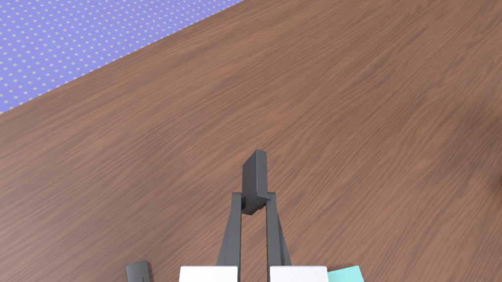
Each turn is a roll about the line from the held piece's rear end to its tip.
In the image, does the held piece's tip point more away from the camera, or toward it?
away
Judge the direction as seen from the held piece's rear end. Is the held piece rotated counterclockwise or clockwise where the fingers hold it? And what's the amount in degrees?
clockwise, 26°
